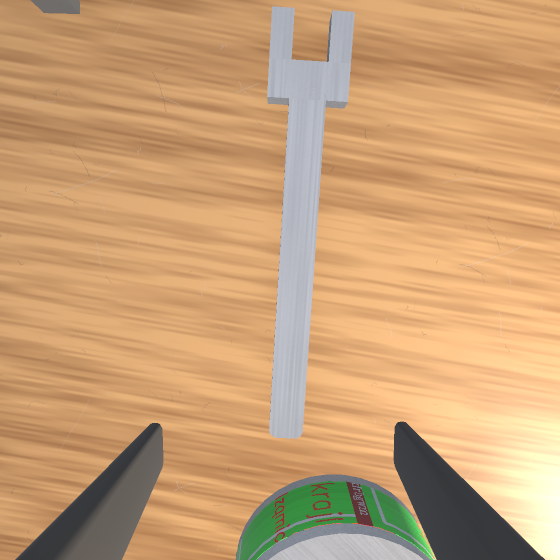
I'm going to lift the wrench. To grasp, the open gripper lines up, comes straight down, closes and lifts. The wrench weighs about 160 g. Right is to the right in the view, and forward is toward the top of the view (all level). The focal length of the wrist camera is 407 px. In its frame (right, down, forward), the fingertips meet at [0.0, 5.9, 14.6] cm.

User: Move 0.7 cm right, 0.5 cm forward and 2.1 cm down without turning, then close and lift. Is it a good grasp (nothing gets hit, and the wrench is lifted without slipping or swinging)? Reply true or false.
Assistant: true

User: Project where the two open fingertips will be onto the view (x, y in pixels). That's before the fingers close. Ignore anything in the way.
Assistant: [193, 407] and [395, 406]
